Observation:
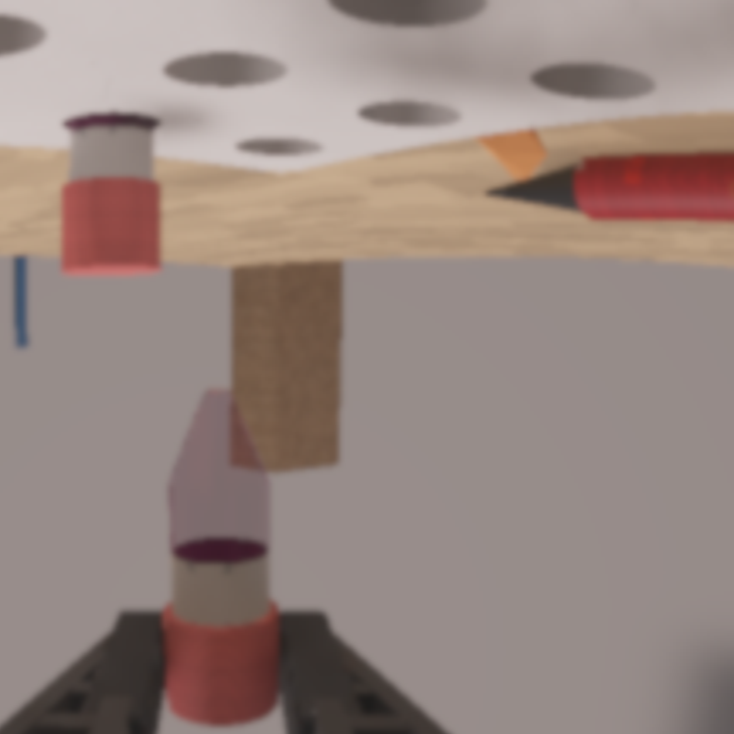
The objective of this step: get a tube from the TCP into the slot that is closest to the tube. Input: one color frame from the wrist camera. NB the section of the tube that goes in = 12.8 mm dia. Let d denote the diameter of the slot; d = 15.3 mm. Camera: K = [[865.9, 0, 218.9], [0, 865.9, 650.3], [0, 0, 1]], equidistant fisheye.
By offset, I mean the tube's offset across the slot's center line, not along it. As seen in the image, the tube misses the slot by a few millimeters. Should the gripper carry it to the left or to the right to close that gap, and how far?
To the right, 1 mm
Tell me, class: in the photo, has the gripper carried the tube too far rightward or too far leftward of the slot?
It has carried it too far leftward.
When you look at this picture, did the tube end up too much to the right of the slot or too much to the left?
left
